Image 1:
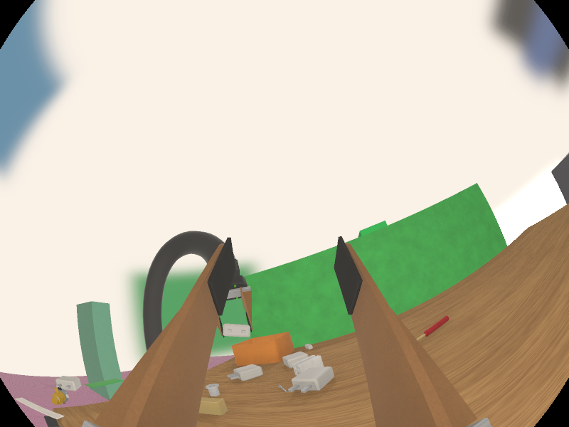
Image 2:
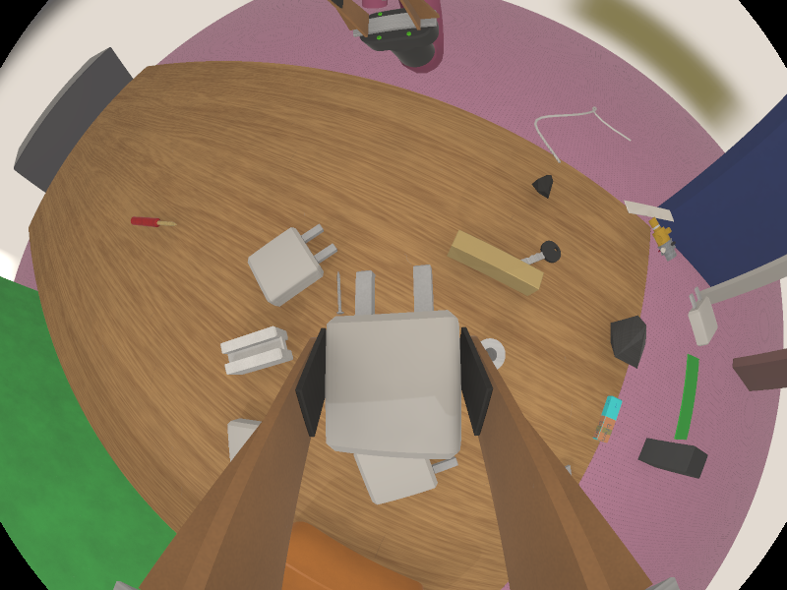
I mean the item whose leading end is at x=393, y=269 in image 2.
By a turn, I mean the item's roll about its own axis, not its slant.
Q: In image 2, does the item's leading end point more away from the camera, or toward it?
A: Away
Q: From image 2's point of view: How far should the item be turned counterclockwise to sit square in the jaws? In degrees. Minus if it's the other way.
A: -15
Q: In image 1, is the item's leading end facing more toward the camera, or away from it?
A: Toward
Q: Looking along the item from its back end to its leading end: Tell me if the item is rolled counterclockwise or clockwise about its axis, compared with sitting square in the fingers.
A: Counterclockwise
